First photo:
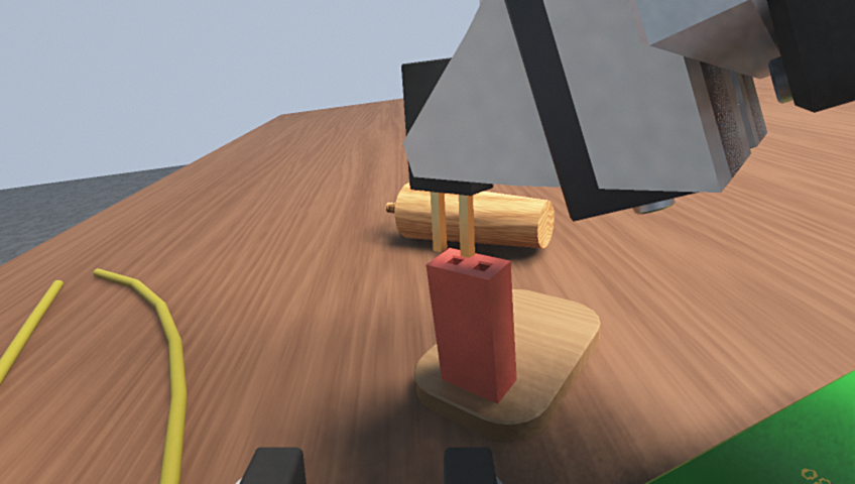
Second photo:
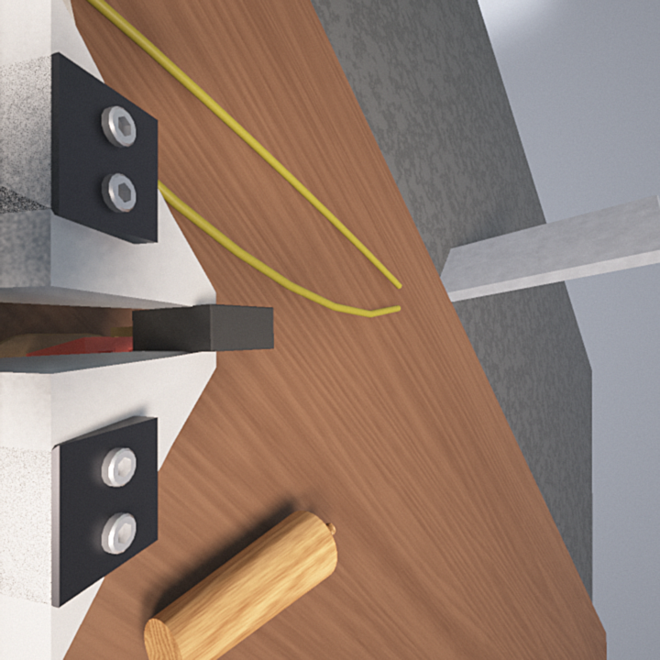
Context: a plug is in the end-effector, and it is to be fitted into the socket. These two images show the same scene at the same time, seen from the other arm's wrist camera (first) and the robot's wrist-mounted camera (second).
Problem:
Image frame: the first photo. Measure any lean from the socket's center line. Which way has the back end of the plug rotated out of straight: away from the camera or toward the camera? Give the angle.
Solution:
Away from the camera, 5.9°

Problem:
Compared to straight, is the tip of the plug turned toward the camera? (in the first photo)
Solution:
Yes

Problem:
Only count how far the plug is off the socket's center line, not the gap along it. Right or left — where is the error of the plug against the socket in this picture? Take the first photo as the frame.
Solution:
Left

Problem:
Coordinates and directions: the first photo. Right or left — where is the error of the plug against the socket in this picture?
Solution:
Left

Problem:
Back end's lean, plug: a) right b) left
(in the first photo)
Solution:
a

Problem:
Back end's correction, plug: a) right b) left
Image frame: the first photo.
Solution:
b

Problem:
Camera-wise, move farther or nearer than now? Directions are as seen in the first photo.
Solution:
Farther

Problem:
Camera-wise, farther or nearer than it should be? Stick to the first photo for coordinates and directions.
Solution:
Nearer

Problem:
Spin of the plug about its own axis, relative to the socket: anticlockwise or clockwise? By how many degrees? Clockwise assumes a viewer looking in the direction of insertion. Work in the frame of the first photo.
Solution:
0.0°

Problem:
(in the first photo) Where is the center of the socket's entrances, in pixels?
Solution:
(467, 262)

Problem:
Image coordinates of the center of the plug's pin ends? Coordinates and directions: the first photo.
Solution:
(453, 252)

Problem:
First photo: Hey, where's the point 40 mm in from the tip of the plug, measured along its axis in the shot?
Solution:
(446, 74)

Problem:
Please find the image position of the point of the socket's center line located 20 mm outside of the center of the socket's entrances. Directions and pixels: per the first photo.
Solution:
(460, 187)

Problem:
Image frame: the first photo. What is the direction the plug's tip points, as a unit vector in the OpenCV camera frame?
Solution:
[0.06, 0.95, 0.31]

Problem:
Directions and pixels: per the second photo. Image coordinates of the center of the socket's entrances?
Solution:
(122, 356)

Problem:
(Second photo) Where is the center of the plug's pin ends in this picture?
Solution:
(130, 332)

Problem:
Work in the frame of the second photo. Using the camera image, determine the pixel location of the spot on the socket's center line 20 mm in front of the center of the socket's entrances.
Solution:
(165, 347)

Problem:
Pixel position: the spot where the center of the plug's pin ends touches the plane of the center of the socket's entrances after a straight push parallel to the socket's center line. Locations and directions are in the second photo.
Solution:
(119, 335)

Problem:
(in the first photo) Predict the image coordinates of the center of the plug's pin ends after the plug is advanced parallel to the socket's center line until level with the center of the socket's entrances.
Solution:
(455, 273)

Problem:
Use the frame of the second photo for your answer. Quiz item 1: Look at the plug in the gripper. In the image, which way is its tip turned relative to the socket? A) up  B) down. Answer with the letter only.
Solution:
A

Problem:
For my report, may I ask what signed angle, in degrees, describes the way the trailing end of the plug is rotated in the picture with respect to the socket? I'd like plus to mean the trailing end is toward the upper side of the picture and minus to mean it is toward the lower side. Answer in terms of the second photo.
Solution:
-6.8°
